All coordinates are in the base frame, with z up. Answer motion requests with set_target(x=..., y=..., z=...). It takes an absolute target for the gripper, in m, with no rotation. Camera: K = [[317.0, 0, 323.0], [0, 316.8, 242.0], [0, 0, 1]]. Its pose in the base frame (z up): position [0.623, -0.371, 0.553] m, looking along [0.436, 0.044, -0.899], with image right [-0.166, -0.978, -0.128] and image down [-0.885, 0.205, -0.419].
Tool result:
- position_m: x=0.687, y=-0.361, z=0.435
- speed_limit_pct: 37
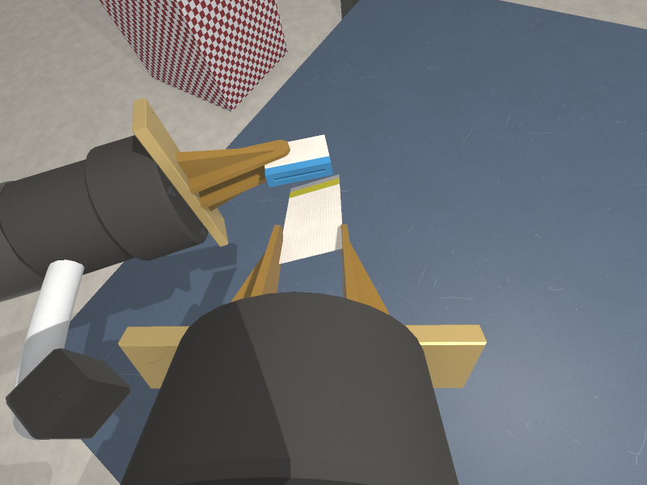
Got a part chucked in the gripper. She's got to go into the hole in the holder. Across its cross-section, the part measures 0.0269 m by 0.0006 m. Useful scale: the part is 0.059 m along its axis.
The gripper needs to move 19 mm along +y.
set_target(x=0.687, y=-0.342, z=0.435)
